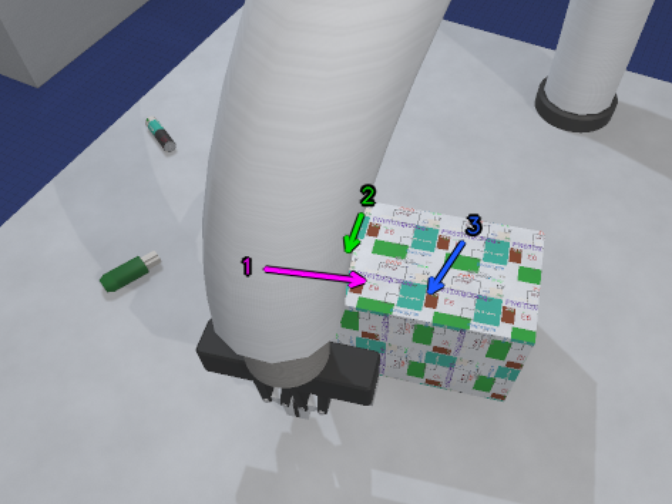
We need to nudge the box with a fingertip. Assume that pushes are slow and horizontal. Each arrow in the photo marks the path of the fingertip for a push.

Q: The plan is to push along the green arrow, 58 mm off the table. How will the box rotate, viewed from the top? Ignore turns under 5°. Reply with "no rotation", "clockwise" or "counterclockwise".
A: counterclockwise
